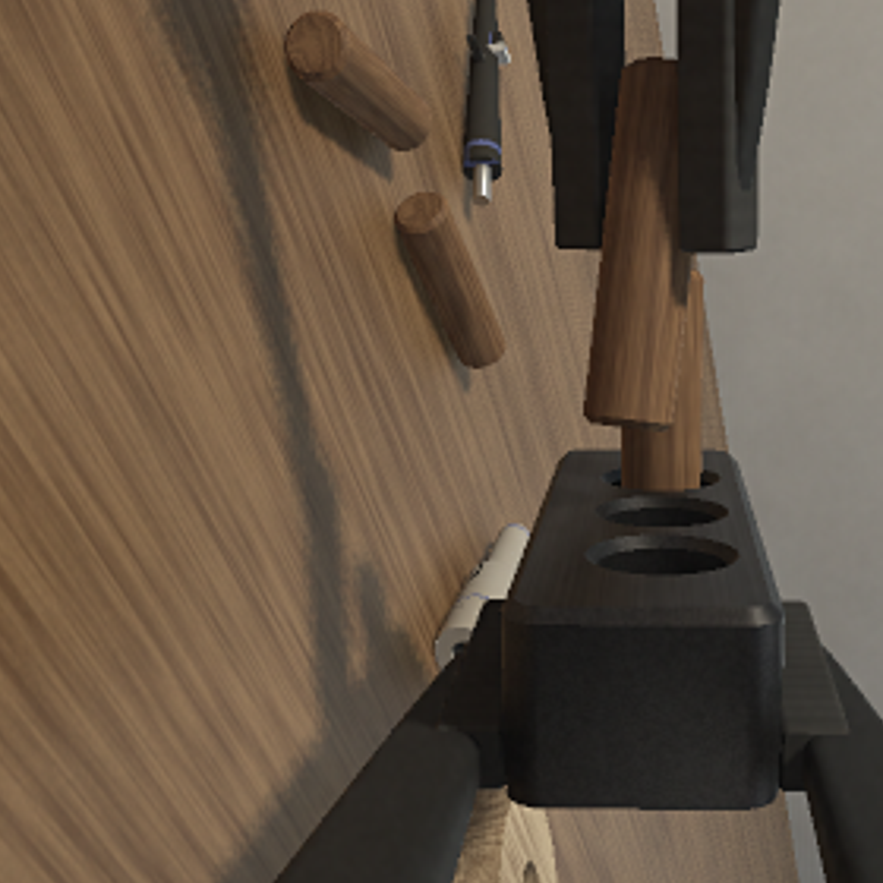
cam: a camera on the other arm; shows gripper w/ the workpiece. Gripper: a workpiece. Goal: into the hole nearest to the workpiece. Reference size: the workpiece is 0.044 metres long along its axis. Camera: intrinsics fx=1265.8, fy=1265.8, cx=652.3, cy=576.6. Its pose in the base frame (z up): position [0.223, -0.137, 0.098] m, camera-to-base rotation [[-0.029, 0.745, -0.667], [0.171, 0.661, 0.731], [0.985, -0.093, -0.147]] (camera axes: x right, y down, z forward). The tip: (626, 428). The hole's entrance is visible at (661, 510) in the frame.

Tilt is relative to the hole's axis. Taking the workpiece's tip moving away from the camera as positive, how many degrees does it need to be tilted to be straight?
10°

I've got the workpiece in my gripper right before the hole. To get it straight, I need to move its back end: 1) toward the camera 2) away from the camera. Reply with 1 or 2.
1

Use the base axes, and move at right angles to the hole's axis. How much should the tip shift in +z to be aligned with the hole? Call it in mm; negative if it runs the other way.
4.4

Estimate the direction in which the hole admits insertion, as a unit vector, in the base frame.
[0.53, 0.84, -0.14]

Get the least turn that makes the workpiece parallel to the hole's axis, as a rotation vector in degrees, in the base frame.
[5, -2, 10]

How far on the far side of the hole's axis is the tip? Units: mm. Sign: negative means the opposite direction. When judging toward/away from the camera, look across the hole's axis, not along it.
0.3

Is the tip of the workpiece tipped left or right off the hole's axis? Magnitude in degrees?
7° left

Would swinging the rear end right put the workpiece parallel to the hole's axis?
no

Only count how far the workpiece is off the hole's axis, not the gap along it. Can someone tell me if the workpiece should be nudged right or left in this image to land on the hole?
It should be nudged right.

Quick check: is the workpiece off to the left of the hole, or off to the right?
It's off to the left.

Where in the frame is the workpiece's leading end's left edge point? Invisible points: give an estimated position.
(590, 423)

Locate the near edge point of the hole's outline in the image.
(662, 524)

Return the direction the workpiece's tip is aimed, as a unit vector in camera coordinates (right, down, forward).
[-0.12, 0.99, 0.11]

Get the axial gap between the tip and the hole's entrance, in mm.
10.6

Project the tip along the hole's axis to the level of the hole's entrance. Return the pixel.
(626, 510)
